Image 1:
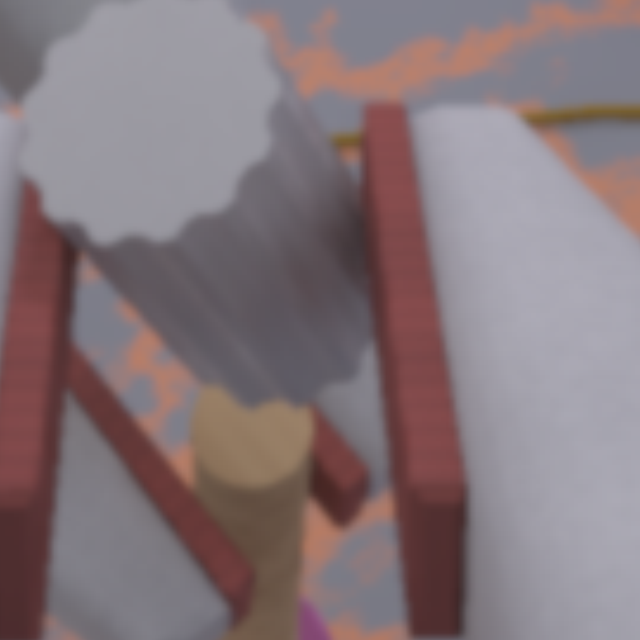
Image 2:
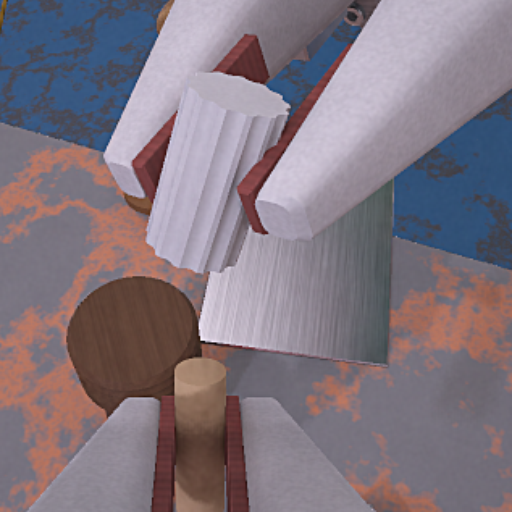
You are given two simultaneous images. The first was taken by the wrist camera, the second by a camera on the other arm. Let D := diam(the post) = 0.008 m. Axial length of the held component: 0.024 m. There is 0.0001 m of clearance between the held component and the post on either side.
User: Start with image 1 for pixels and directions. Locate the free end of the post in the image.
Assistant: x=251, y=424
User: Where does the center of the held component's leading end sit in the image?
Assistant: x=281, y=289
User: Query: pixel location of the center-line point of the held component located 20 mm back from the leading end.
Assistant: x=171, y=142
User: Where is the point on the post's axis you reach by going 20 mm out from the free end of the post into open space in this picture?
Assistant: x=253, y=291
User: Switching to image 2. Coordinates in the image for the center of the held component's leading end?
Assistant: x=192, y=244
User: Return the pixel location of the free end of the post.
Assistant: x=200, y=371
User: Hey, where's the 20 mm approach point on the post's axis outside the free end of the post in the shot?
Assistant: x=200, y=252
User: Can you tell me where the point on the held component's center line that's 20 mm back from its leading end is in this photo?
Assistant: x=230, y=120
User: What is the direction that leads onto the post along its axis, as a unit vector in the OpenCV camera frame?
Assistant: [0.00, 0.93, 0.37]
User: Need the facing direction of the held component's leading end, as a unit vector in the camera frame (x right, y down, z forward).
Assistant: [-0.26, 0.82, 0.51]
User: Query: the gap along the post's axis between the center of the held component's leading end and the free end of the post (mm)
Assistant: 20.7 mm
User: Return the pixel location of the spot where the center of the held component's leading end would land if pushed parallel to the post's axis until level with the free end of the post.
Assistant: x=192, y=366
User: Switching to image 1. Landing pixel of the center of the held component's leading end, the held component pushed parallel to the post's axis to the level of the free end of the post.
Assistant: x=276, y=427
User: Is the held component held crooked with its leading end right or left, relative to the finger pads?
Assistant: right
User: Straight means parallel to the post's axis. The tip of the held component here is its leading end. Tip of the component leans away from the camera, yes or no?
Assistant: Yes
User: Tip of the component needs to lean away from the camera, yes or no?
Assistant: No
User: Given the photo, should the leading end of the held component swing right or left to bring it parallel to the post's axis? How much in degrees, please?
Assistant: left, 17°
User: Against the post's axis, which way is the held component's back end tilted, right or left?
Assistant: left
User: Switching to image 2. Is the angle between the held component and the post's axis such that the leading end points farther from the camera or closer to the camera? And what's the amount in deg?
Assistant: farther, 10°
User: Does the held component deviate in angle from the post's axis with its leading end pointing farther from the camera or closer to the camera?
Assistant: farther
